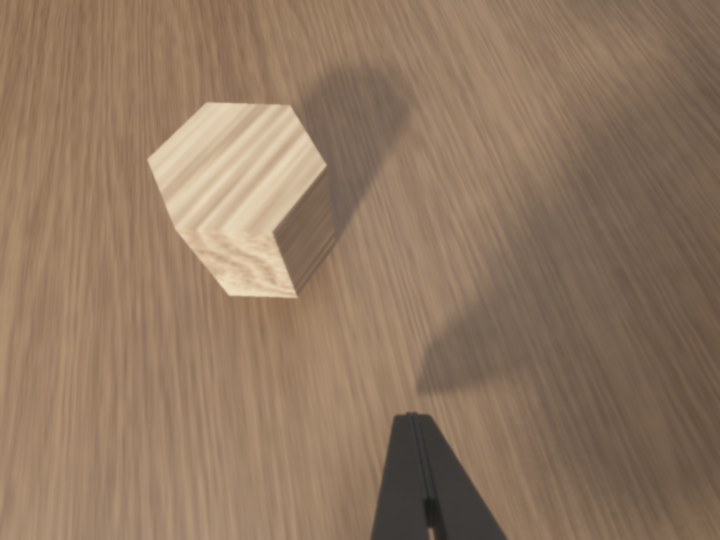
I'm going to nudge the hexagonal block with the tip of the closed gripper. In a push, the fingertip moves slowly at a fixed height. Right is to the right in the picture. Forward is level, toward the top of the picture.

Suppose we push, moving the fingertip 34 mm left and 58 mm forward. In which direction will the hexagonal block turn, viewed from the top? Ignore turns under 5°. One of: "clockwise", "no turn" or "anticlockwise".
anticlockwise
